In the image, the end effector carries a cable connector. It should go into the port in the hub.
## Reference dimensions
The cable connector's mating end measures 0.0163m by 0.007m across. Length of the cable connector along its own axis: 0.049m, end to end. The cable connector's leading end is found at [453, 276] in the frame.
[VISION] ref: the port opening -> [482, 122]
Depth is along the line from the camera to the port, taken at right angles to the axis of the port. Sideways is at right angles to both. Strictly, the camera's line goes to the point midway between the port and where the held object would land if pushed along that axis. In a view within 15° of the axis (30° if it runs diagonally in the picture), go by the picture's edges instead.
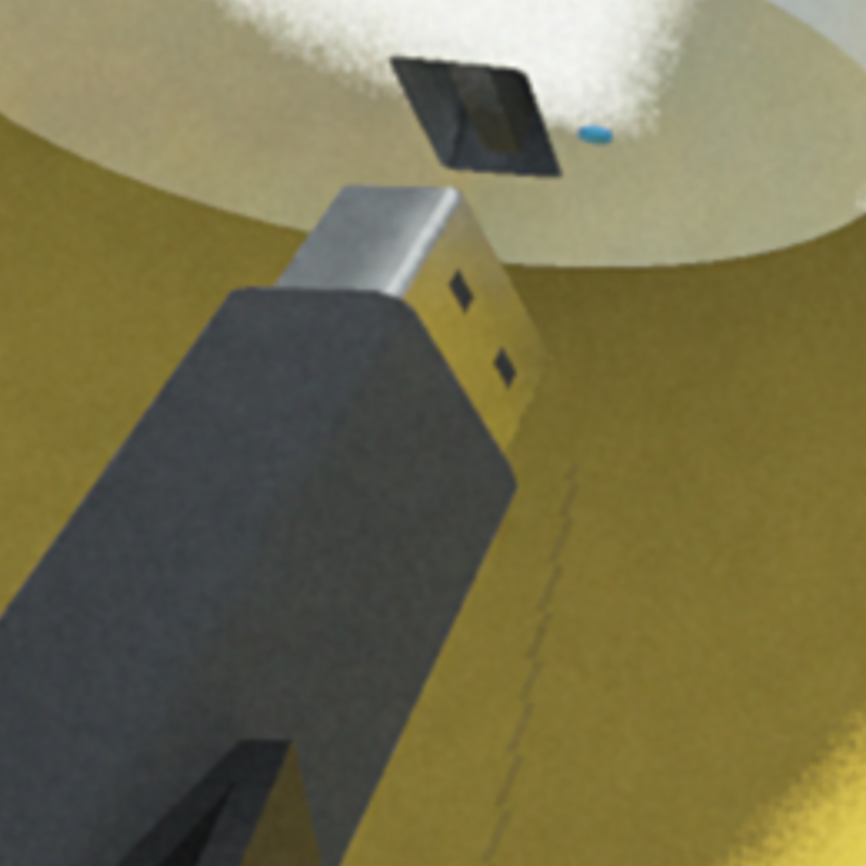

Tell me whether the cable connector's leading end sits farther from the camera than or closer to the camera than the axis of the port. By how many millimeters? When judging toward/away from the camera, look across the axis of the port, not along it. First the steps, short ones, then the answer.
Tip at [453, 276], port at [482, 122]
Gap along the axis ≈ 9.0 mm
Pushed straight in, it lands at [489, 138]
Its miss has a component of 14.6 px farther from the camera
Scale that way ≈ 6.34 px/mm
Offset = 14.6 / 6.34 = 2.3 mm
So: 2.3 mm farther

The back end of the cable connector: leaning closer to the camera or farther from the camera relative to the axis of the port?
closer

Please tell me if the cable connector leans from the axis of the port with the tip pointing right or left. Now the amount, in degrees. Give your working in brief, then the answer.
Tip at [453, 276]
30 mm back along its center line: [147, 808]
If it were straight, that would be at [302, 852]
The difference has a component of 161.0 px left
At about 25.2 px/mm, that's 161.0 / 25.2 = 6.4 mm
Its back end leans asin(6.4 / 30) = 12° that way, so its tip points right
So: 12° right

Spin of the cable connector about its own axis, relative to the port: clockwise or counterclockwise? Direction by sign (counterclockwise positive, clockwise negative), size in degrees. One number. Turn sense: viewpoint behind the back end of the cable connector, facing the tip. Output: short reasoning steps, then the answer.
Across its tip, its midline runs from [394, 274] to [512, 277]
Matched to the port, that would run from [390, 264] to [515, 287]
So it's rolled about 16° counterclockwise
So: 16

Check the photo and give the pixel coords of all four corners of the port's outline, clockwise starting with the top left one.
[383, 53], [526, 67], [564, 179], [442, 169]

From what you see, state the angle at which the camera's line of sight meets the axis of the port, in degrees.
67

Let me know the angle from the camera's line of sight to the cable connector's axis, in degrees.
58

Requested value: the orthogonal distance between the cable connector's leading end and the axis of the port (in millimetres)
2.4
